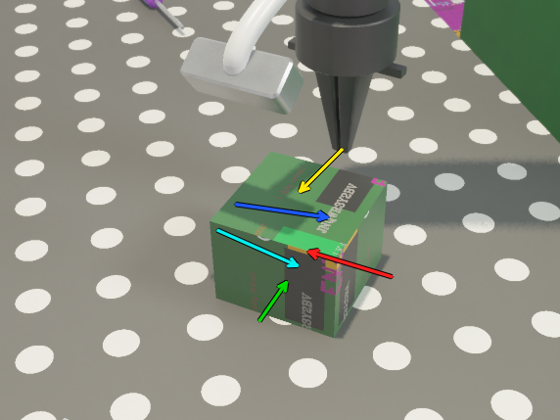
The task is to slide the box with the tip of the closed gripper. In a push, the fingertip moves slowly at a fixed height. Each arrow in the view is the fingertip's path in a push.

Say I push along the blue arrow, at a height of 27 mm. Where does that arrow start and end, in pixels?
From (236, 204) to (326, 217)

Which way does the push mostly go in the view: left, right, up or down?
right

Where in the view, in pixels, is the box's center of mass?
(300, 240)

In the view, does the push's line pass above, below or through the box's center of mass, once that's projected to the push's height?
Above it

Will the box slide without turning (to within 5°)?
No
